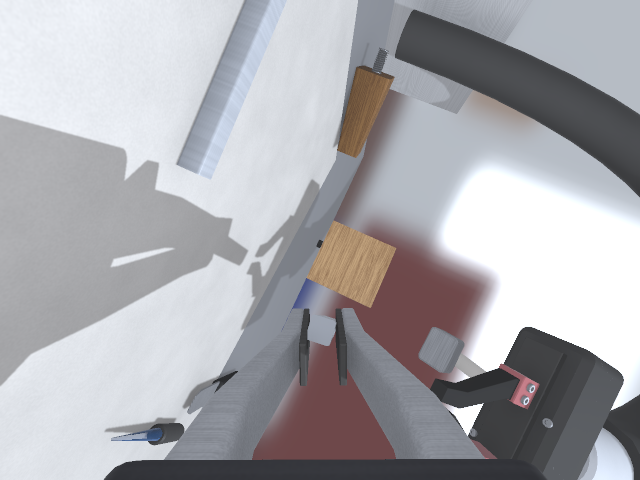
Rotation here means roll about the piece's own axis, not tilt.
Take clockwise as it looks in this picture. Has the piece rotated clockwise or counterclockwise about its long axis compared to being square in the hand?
clockwise
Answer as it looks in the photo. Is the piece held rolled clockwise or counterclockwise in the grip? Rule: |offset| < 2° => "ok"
clockwise
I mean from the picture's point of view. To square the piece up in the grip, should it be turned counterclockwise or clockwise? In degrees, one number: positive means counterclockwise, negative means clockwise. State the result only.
18
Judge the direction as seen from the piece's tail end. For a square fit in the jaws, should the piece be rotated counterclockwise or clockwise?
counterclockwise
